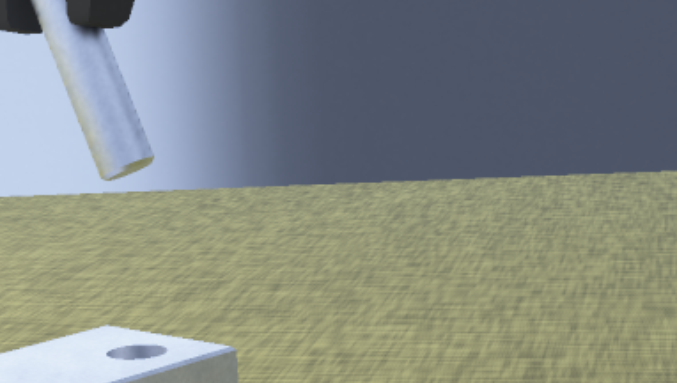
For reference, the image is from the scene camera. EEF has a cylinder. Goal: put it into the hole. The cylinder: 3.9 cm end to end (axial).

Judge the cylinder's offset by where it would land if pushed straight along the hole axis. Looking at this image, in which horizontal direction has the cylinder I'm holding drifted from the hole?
To the right.

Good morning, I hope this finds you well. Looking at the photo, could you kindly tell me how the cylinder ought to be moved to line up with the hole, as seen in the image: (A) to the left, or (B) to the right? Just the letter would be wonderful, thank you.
A

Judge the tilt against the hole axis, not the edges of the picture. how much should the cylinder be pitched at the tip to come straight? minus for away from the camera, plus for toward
-13°

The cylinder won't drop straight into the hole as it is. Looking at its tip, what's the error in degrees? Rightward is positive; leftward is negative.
+17°

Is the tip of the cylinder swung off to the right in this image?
Yes.

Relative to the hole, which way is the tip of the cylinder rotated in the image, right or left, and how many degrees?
Right, 17 degrees
